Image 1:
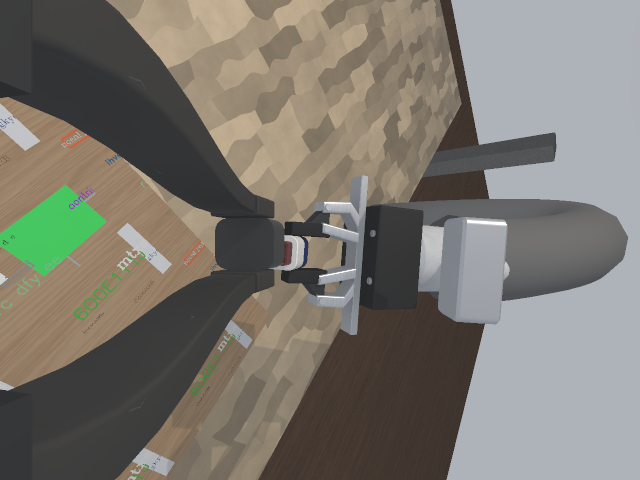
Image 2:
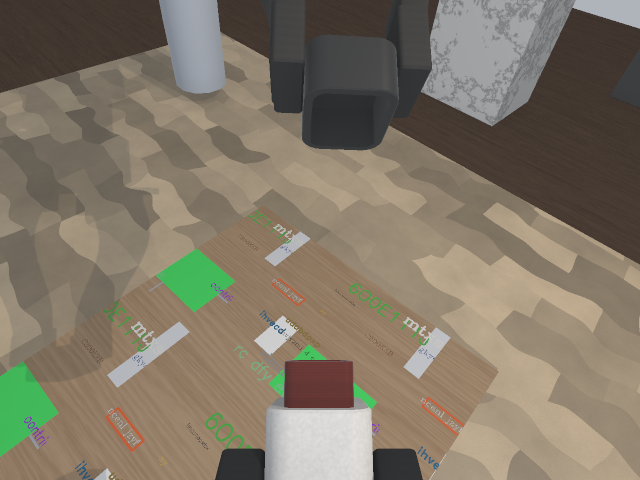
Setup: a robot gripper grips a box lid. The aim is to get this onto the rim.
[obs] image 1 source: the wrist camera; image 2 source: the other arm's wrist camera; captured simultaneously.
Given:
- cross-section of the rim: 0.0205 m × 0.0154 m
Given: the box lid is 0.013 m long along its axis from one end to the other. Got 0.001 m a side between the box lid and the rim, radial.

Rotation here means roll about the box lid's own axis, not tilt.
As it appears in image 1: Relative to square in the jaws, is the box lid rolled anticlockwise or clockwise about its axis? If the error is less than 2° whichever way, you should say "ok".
ok
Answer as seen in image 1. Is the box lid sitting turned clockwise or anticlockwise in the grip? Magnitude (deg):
0°
